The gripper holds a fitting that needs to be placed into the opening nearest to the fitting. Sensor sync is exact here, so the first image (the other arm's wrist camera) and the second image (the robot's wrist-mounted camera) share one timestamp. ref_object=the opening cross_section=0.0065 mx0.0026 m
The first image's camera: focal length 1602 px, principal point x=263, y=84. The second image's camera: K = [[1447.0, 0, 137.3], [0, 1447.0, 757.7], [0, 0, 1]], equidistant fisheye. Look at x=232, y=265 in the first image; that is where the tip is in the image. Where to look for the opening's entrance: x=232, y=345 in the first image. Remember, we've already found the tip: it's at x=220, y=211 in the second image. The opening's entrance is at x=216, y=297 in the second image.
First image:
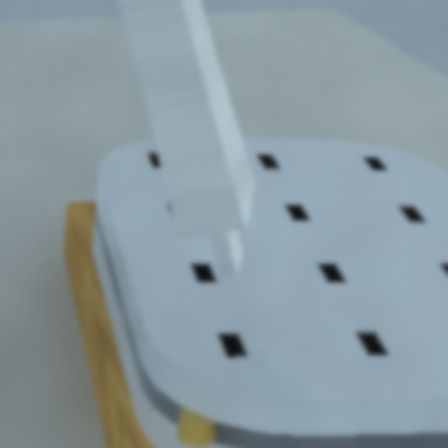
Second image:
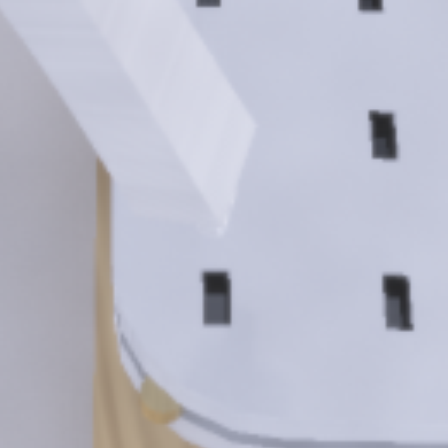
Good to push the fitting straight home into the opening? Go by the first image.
No. Swing the fitting's back end 19° to the right and 6° away from the viewer, pivoting on its tip. Roll it 19° anticlockwise, as seen from its back end. Shift the fitting 0.12 cm to the right and 0.50 cm toward the viewer. Then guide it straight in.
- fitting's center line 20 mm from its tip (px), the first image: x=196, y=133
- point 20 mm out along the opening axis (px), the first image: x=247, y=206
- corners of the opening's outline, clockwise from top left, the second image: x=203, y=271, x=228, y=271, x=229, y=324, x=204, y=324
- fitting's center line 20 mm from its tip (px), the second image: x=157, y=107
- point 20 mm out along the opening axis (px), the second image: x=227, y=198
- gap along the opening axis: 0.91 cm
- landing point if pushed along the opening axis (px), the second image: x=216, y=255
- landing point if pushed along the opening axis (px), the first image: x=225, y=326
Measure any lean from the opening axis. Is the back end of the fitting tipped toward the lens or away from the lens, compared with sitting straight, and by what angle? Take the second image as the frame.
Toward the lens, 3°
